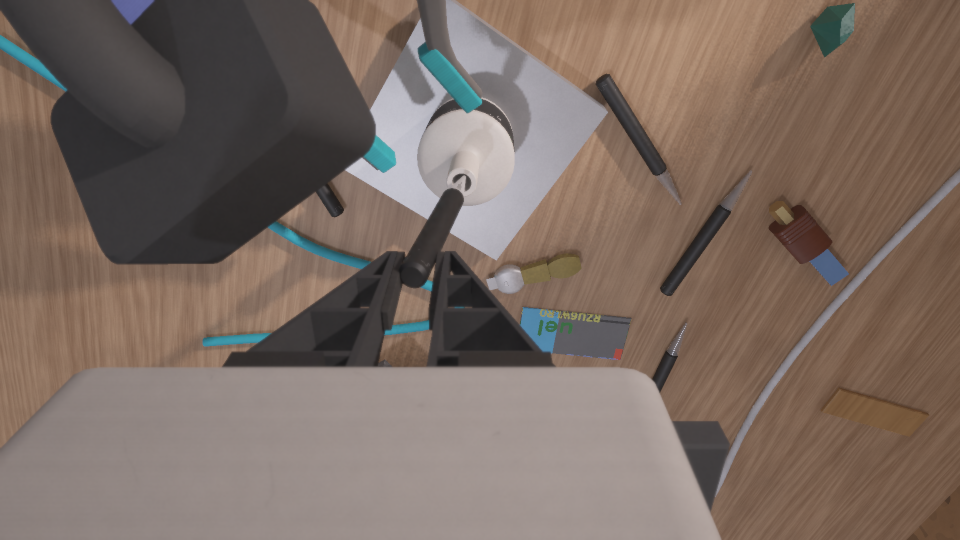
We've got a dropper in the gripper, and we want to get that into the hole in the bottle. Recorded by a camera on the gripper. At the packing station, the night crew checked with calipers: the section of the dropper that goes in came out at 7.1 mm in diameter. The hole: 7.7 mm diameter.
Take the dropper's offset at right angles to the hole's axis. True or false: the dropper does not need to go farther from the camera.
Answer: False

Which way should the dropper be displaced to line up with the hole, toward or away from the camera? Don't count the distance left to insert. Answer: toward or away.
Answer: away

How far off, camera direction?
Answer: 3 mm too close to the camera.

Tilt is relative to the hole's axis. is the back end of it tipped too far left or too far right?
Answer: left

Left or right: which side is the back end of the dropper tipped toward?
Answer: Left

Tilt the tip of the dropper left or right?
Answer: Left
